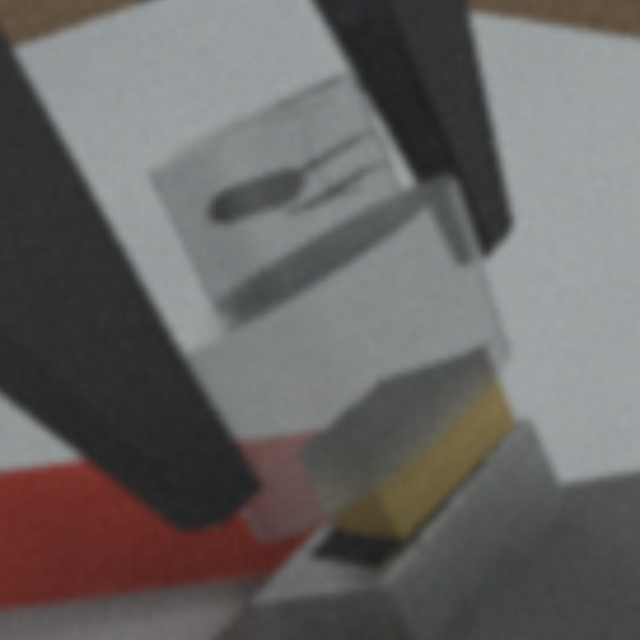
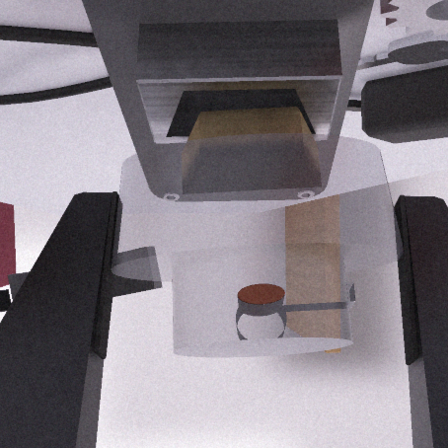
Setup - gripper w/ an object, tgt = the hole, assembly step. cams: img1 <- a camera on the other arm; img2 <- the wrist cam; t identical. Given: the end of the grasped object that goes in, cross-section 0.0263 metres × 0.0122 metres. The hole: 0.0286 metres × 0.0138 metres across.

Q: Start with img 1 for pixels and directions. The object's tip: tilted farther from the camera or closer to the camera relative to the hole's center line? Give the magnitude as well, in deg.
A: 1° closer

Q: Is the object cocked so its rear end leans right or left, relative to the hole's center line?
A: right
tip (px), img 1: (419, 486)
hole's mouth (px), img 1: (394, 503)
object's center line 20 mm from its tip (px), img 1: (344, 318)
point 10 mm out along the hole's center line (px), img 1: (354, 425)
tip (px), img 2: (249, 127)
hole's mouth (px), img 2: (240, 114)
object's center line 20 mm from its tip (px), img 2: (255, 228)
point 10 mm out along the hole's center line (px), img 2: (240, 163)
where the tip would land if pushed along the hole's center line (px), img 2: (249, 123)
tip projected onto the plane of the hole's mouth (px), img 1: (422, 492)

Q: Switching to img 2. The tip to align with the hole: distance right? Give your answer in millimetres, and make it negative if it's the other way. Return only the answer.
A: -1.6

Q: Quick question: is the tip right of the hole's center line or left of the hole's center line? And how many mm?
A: 1.6 mm right

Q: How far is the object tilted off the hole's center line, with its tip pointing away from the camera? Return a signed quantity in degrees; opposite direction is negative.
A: -1
